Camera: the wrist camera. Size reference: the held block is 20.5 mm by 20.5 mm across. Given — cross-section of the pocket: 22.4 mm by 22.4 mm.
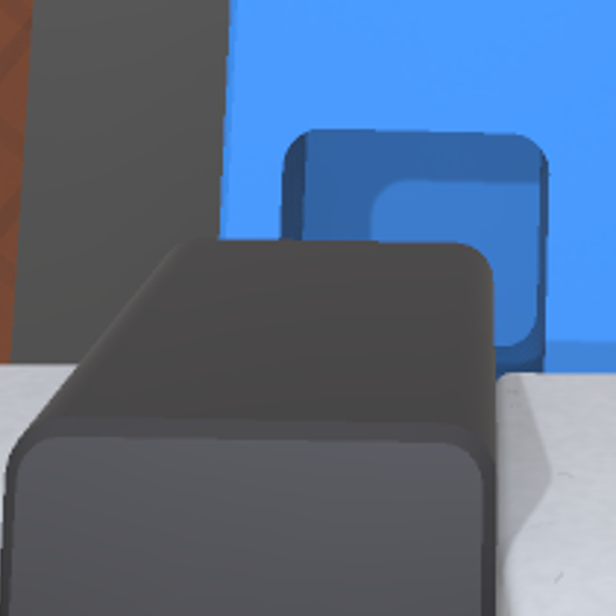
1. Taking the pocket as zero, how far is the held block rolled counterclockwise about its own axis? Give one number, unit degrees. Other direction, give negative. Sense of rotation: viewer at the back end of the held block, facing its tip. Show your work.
Across its tip, its midline runs from (165, 410) to (480, 415)
Matched to the pocket, that would run from (165, 408) to (480, 416)
So it's rolled about 1° counterclockwise
So: 1
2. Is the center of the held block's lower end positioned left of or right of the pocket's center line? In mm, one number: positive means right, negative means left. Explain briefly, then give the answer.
Tip at (323, 412), pocket at (412, 269)
Gap along the axis ≈ 44.5 mm
Pushed straight in, it lands at (365, 270)
Its miss has a component of 47.1 px left
Scale that way ≈ 12.04 px/mm
Offset = 47.1 / 12.04 = 3.9 mm
So: -3.9
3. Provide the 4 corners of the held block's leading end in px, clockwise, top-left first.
(172, 246), (484, 251), (477, 582), (158, 578)
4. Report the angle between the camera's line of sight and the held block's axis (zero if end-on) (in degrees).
15°
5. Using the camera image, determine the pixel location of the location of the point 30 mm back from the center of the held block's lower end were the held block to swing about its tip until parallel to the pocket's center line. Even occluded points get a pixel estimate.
(272, 584)
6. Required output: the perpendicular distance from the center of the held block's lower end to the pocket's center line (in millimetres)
3.9 mm
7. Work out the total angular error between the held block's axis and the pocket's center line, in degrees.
0°
